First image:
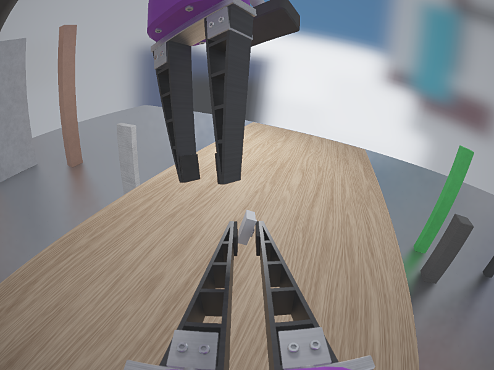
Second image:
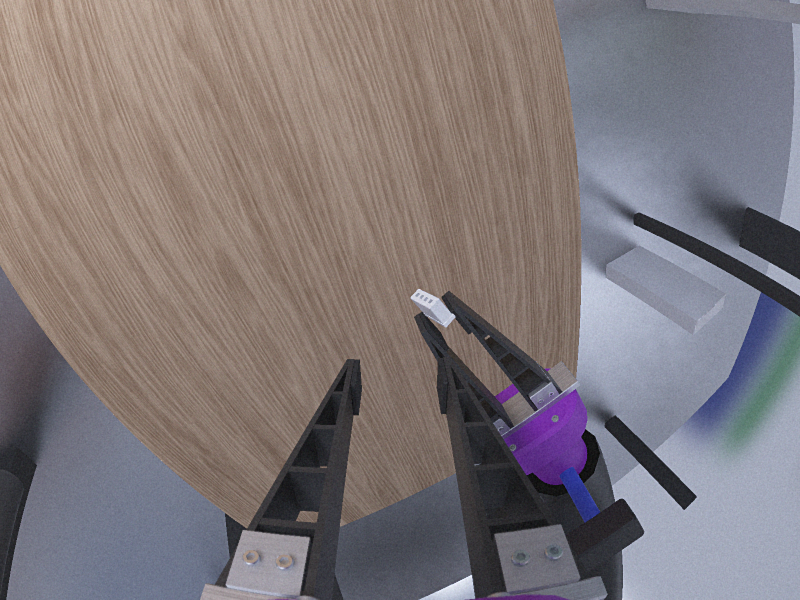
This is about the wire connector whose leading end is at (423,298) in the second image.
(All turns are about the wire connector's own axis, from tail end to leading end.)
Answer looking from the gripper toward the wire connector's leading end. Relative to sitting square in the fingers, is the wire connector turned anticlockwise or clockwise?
Clockwise

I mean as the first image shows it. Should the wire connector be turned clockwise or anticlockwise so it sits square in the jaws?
Anticlockwise

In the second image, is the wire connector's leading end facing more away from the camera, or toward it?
Toward

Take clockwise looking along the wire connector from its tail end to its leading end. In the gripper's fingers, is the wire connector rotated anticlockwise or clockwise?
Clockwise
